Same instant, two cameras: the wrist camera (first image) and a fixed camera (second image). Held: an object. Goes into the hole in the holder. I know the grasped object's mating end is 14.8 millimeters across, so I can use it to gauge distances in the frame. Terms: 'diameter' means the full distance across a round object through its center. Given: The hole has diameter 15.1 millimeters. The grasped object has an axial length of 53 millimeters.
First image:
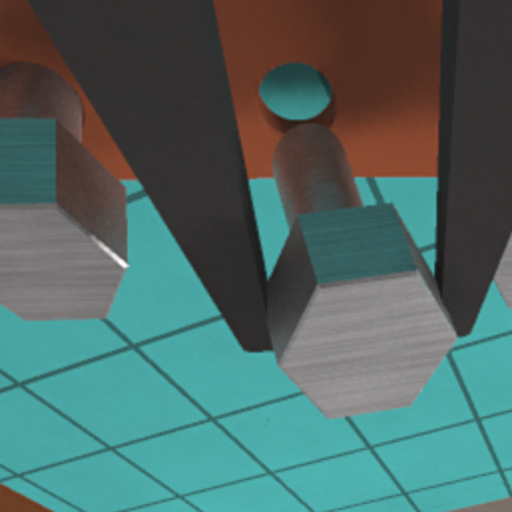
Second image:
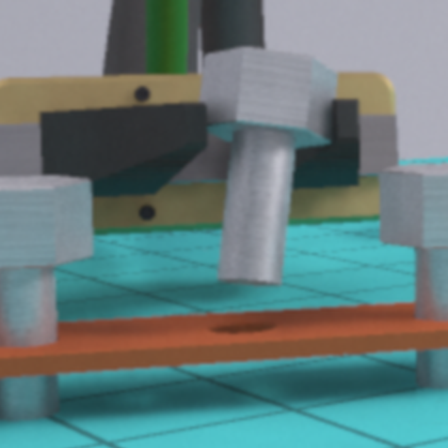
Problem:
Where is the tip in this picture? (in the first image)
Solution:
(309, 164)
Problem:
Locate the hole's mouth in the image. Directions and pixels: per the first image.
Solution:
(297, 104)
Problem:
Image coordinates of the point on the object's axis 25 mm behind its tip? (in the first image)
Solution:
(335, 247)
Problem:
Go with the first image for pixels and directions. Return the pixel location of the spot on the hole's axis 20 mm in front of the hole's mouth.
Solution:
(303, 191)
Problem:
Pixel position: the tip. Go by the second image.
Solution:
(249, 282)
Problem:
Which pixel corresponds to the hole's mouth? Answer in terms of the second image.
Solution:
(242, 327)
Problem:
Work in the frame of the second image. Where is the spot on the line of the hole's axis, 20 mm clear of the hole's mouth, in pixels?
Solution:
(240, 242)
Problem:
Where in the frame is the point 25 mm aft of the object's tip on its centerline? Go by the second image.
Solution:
(260, 176)
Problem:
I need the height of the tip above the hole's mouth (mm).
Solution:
11.0
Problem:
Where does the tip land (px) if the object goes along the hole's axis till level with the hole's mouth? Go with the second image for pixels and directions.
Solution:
(250, 329)
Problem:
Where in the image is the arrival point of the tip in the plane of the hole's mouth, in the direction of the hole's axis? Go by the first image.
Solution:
(305, 118)
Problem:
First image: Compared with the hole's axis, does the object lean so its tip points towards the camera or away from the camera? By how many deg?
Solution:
13° away
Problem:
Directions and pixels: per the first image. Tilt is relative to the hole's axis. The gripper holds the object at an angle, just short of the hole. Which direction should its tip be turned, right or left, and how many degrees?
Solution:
Right, 9 degrees
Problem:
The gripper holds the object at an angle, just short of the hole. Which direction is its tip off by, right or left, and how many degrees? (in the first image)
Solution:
Left, 9 degrees
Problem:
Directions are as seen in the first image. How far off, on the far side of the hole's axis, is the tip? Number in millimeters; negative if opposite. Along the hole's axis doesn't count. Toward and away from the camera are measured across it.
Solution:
2.9
